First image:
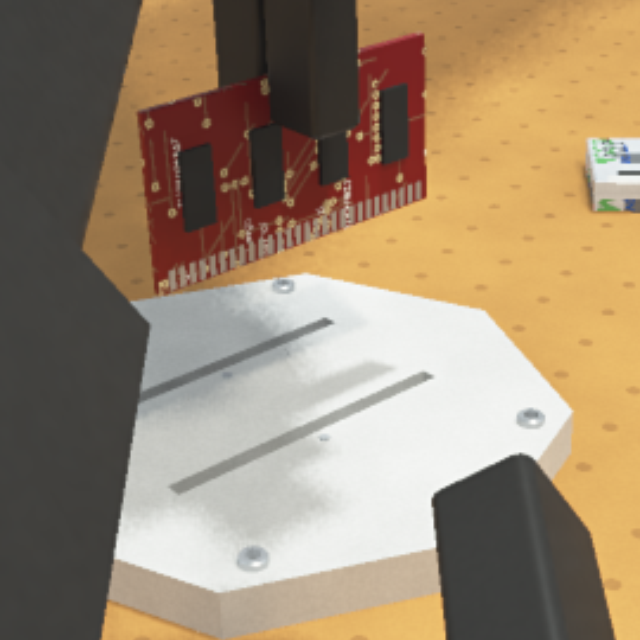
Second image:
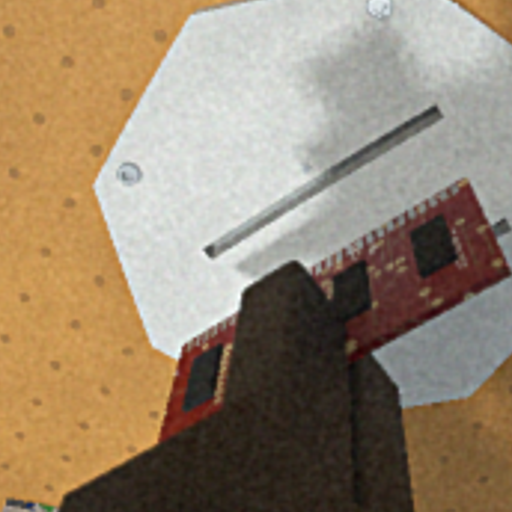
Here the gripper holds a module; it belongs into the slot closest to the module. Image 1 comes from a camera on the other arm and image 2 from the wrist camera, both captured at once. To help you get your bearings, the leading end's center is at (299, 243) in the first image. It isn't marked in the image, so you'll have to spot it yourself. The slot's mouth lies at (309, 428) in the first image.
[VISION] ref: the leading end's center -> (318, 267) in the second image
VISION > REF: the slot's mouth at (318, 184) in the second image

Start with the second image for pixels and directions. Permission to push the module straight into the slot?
Yes. It's lined up and straight, so guide it straight in.
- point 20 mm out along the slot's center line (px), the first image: (304, 333)
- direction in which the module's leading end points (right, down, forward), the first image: [0.04, 0.90, 0.43]
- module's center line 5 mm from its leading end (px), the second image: (318, 281)
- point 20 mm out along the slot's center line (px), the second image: (317, 222)
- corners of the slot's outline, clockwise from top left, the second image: (202, 249), (435, 104), (444, 117), (211, 260)
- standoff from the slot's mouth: 38 mm
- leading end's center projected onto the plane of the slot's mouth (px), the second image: (319, 185)
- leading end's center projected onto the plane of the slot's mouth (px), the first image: (307, 427)

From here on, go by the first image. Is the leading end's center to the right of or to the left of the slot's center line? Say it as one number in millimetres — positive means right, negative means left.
0
